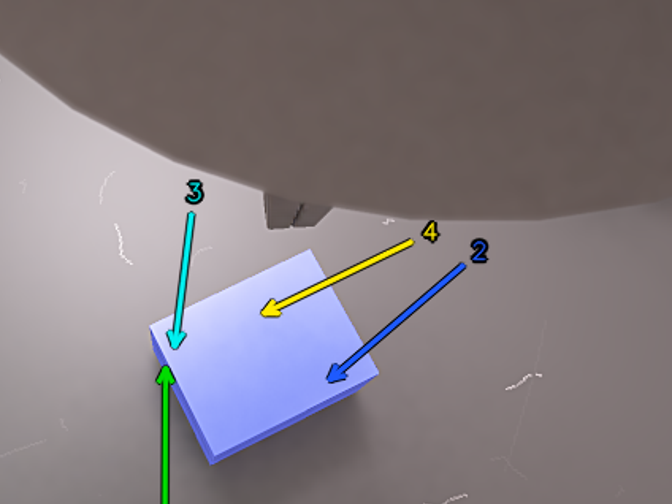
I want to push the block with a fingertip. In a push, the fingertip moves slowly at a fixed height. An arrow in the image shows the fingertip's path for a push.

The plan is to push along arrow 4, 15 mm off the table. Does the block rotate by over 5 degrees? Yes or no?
Yes
